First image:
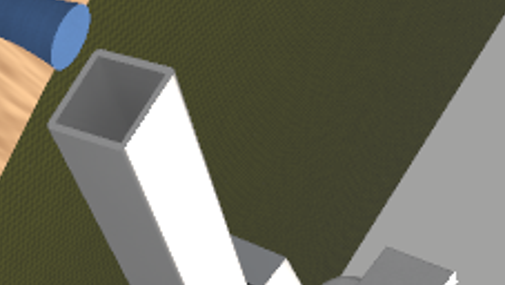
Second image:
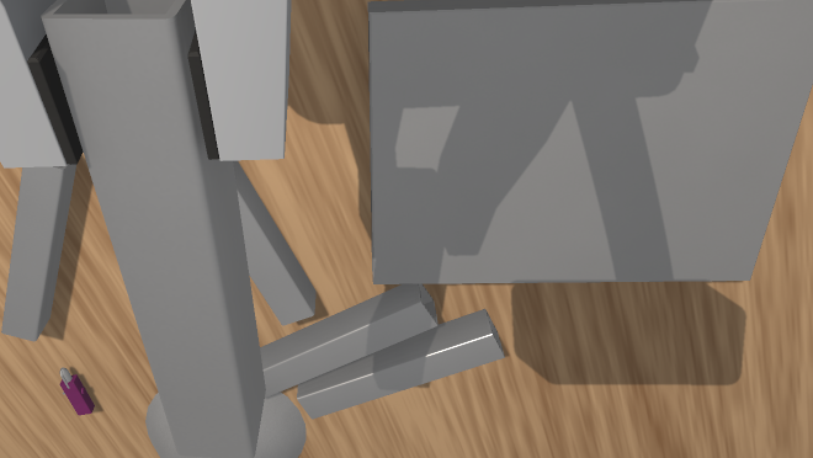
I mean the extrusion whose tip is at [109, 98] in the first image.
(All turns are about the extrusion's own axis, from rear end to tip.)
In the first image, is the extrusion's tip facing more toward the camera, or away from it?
toward

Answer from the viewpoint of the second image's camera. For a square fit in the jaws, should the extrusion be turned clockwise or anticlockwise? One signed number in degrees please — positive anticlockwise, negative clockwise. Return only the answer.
+4.9

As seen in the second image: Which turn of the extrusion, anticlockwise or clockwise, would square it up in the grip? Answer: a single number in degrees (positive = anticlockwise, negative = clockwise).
+4.9
